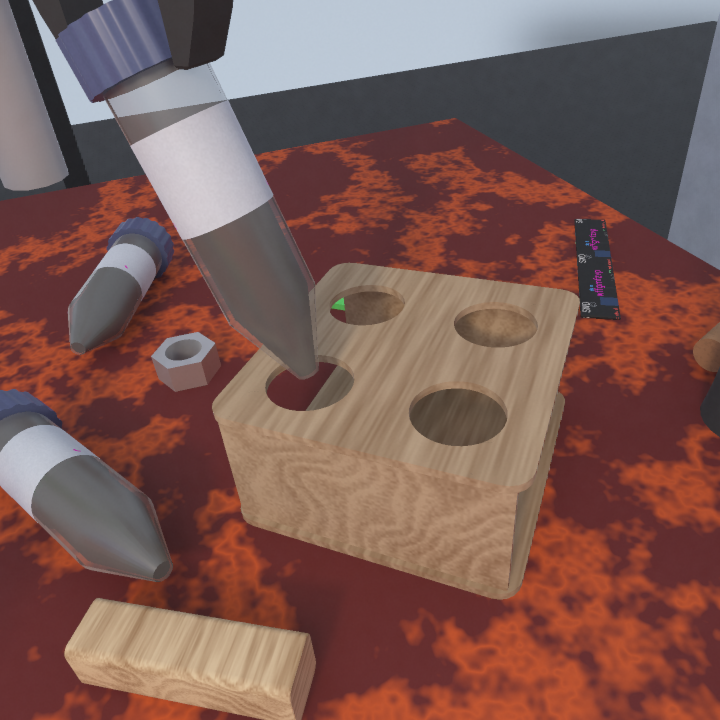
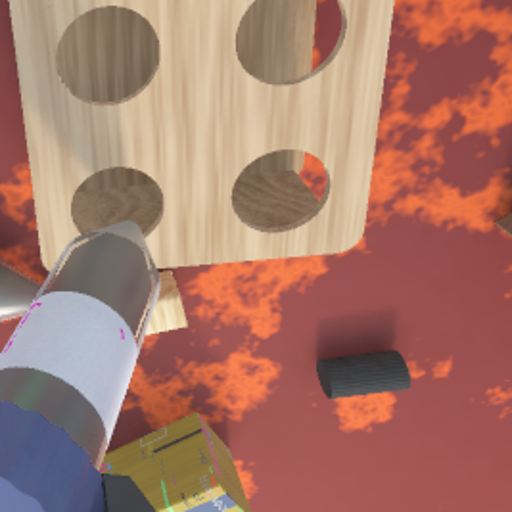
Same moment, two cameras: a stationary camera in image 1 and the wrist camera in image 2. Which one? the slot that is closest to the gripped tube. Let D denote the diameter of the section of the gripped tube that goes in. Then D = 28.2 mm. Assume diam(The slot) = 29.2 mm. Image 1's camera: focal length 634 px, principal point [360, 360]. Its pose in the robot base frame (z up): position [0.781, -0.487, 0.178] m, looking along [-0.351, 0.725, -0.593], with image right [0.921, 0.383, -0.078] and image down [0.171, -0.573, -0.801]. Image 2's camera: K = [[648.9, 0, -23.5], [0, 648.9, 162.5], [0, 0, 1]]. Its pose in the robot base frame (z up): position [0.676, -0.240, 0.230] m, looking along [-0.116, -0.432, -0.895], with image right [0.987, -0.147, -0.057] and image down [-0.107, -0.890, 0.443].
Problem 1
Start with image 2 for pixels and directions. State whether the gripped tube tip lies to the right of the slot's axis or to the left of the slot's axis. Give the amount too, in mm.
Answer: Right, 1.8 mm

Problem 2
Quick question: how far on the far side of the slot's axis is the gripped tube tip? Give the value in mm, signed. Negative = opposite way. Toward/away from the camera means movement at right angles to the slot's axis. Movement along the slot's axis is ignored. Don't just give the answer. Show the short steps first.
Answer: Image 2: tip at [129, 230], slot at [117, 208]
Image 1: tip at [308, 373], slot at [309, 381]
Let g be the gap along the axis, d the offset away from image 2's camera, and s the offset to the right in image 2
s ≈ 1.8 mm
In image 2 it looks 7.6 mm out along the axis: 0.52 g + 0.85 d - 0.01 s = 7.6
In image 1 it looks 2.6 mm out along the axis: 0.79 g - 0.57 d - 0.23 s = 2.6
Solving: g = 7.1 mm, d = 4.6 mm
So: 4.6

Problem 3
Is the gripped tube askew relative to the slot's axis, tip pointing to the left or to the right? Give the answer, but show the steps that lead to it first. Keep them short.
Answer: Tip at [129, 230]
50 mm back along its center line: [82, 331]
If it were straight, that would be at [161, 343]
The difference has a component of 73.7 px to the left
At about 4.17 px/mm, that's 73.7 / 4.17 = 17.7 mm
Its back end leans asin(17.7 / 50) = 21° that way, so its tip points to the right
So: Right
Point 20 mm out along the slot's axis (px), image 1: [301, 330]
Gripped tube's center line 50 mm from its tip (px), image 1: [233, 227]
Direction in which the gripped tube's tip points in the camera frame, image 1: [0.39, 0.83, 0.39]
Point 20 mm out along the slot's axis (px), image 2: [126, 243]
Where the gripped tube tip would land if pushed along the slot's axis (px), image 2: [126, 218]
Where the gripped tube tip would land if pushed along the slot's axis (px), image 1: [311, 390]
